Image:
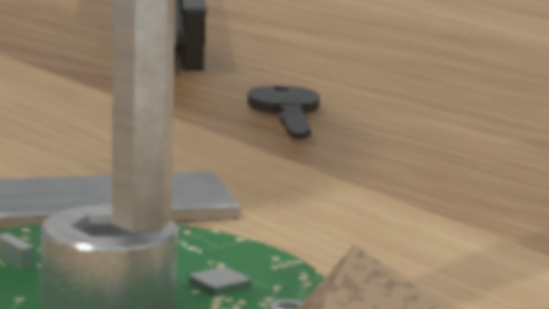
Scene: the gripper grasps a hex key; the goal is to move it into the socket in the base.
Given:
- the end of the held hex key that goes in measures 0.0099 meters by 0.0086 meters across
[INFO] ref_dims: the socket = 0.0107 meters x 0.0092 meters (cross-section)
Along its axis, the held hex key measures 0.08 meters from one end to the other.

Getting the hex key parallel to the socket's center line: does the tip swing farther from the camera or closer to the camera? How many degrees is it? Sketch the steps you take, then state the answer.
If it were straight, the hex key would be seen about 71° from end-on
It's seen about 72° from end-on
Its upper end leans 72 - 71 = 1° farther from the camera, so its tip points closer to the camera
=> 1° farther
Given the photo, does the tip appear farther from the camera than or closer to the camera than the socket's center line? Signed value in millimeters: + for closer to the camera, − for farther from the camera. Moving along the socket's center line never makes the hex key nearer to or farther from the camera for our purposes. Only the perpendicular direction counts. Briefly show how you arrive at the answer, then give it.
Tip at (141, 225), socket at (109, 225)
Gap along the axis ≈ 1.7 mm
Pushed straight in, it lands at (141, 236)
Its miss has a component of 9.6 px closer to the camera
Scale that way ≈ 1.98 px/mm
Offset = 9.6 / 1.98 = 4.8 mm
=> 4.8
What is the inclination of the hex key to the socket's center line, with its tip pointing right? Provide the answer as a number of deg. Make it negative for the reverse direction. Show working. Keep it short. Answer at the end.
Tip at (141, 225)
30 mm back along its center line: (143, 43)
If it were straight, that would be at (146, 44)
The difference has a component of 2.9 px left
At about 6.37 px/mm, that's 2.9 / 6.37 = 0.5 mm
Its upper end leans asin(0.5 / 30) = 1° that way, so its tip points right
=> 1
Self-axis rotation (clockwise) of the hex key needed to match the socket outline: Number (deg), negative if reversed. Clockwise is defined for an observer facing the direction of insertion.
8
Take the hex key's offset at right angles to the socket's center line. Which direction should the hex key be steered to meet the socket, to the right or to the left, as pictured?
It should be steered to the left.
